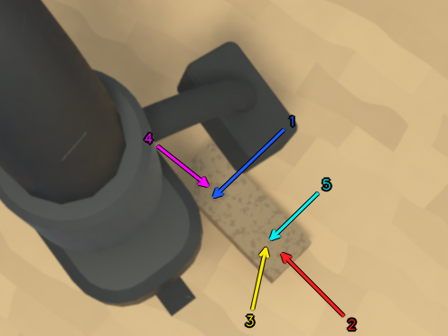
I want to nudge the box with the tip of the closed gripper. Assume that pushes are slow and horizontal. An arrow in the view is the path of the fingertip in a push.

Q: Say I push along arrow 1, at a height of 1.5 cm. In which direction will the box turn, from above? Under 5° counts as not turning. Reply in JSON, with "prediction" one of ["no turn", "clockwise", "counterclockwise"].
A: {"prediction": "counterclockwise"}
